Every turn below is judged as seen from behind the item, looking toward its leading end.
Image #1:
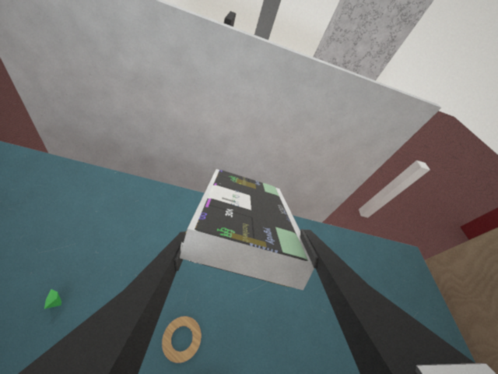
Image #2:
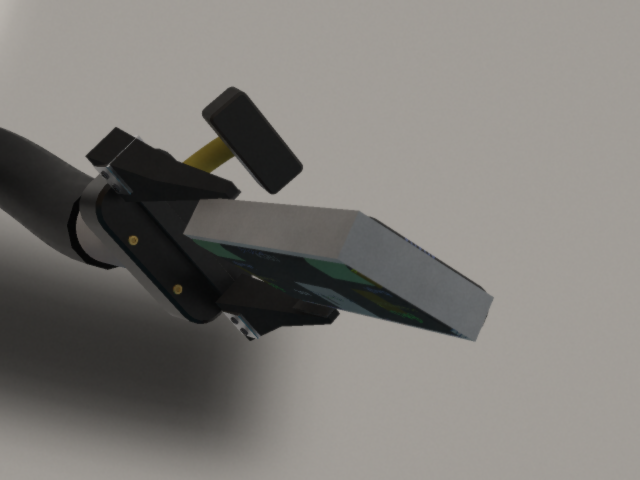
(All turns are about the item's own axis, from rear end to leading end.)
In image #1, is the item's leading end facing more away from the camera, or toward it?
away
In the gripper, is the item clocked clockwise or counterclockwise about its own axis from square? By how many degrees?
19 deg clockwise
